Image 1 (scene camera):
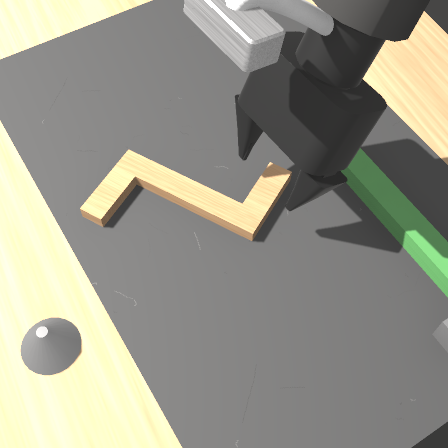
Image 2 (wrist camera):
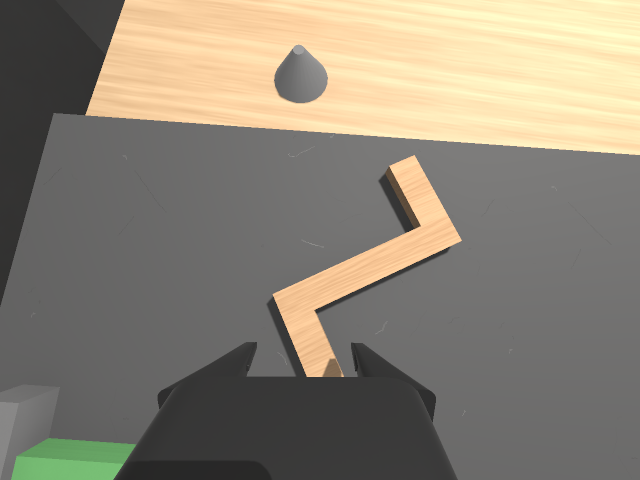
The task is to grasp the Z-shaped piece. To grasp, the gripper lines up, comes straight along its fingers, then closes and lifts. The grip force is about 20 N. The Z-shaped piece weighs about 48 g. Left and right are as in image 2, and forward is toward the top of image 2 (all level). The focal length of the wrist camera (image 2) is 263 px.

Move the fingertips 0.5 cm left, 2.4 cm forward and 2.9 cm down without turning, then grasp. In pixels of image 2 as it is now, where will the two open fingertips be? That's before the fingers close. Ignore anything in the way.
(260, 302) and (339, 303)

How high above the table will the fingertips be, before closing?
0.9 cm

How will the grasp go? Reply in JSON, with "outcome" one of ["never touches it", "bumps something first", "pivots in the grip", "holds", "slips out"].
{"outcome": "holds"}
